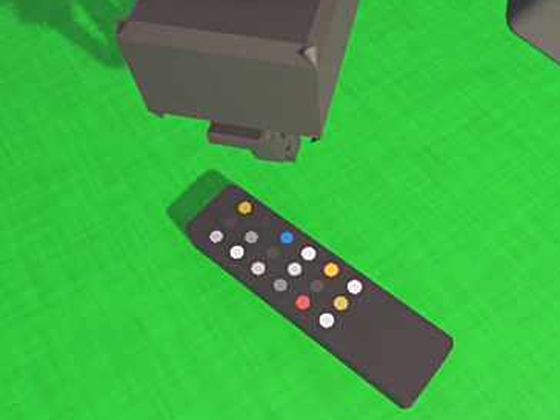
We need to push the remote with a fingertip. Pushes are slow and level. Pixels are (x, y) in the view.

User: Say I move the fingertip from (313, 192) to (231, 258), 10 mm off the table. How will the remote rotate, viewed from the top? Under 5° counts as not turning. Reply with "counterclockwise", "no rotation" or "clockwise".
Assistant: counterclockwise
